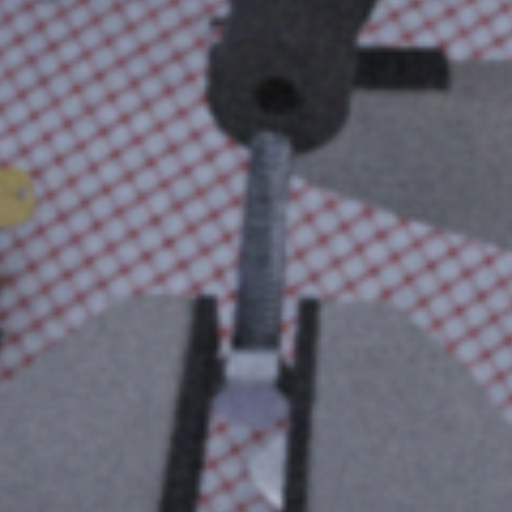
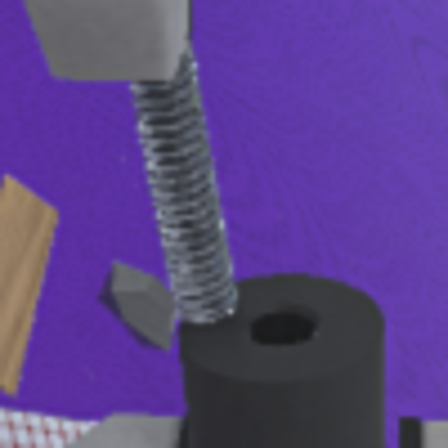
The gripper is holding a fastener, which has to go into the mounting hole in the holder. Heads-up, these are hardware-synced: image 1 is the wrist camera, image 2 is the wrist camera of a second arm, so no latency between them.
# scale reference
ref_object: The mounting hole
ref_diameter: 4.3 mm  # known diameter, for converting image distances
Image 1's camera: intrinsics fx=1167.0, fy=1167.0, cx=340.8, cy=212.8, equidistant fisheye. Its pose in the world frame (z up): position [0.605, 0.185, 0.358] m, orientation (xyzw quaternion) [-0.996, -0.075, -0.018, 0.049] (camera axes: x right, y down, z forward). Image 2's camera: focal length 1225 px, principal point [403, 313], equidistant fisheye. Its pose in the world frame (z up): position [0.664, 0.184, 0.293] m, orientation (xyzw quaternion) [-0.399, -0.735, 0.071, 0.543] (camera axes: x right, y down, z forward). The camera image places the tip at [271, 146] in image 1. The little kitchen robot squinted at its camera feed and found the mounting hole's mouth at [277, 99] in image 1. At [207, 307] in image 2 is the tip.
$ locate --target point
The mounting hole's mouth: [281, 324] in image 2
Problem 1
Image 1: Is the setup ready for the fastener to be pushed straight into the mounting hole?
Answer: No. Swing the fastener's rear end 5 deg left and 4 deg towards the camera, pivoting on its tip. Move the fastener 4.6 mm towards the camera. Then guide it straight in.
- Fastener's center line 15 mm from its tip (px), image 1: [260, 274]
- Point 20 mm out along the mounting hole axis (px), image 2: [266, 9]
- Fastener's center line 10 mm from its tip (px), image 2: [179, 164]
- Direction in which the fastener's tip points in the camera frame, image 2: [0.08, 0.82, 0.57]
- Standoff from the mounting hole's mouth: 0.9 mm
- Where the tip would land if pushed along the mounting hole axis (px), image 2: [208, 319]
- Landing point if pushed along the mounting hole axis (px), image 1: [272, 140]
